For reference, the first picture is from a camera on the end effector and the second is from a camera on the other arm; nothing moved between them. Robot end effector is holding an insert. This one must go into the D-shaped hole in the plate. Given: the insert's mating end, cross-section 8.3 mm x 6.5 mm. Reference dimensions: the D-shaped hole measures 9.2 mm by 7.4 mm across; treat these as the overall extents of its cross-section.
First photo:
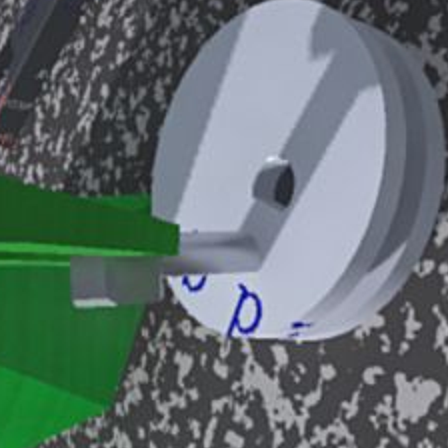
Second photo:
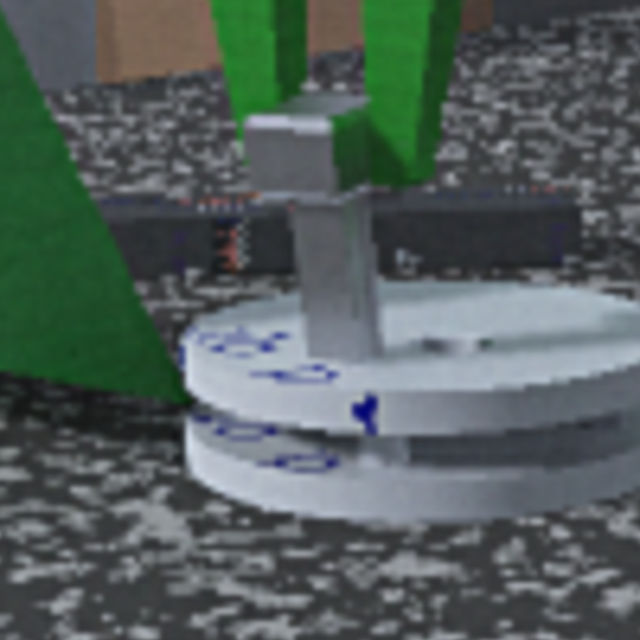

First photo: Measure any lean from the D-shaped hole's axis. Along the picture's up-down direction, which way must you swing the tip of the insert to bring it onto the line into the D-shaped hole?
Downward

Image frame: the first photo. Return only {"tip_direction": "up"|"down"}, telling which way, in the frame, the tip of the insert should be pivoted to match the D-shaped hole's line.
{"tip_direction": "down"}

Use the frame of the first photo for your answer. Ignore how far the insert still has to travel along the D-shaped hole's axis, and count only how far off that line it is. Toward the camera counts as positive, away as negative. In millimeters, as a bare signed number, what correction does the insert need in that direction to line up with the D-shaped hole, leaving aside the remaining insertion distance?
4

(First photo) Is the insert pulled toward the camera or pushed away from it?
pushed

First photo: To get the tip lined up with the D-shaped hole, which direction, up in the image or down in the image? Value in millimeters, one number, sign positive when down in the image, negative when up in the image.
-12

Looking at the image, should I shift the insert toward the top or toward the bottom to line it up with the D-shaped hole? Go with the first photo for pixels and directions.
Shift it toward the top of the image.

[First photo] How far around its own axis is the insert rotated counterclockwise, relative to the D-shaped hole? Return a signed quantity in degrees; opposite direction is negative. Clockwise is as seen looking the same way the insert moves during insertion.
27

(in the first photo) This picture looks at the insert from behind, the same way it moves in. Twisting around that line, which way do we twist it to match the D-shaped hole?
Clockwise.
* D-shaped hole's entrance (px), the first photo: (272,187)
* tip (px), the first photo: (242,257)
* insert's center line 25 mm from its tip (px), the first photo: (102,263)
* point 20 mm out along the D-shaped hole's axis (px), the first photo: (164,164)
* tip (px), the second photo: (345,353)
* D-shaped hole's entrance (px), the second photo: (447,345)
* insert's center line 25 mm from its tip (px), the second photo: (320,128)
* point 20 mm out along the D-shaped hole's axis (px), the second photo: (444,164)
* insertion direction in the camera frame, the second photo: [0.03, 0.98, 0.18]
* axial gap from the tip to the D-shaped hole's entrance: 0 mm
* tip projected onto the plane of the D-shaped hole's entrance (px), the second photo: (345,357)
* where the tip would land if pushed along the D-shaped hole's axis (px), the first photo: (244,258)

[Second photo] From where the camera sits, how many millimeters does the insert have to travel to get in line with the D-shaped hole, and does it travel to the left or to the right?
11 mm, to the right

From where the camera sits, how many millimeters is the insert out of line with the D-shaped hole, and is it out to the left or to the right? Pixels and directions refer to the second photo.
11 mm, to the left
